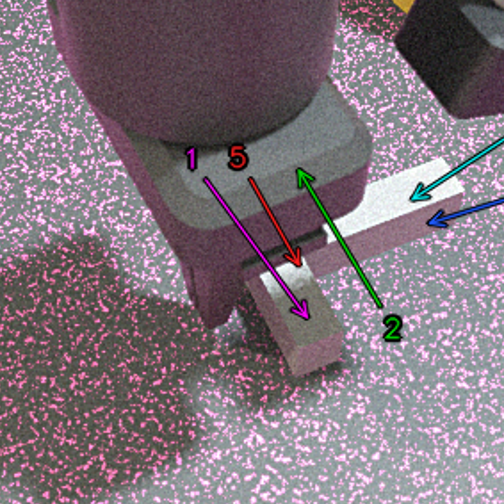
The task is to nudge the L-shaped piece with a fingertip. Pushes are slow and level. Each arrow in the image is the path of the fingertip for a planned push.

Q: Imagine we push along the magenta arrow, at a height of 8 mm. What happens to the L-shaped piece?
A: It slides, and turns counterclockwise by about 45° (seen from above).
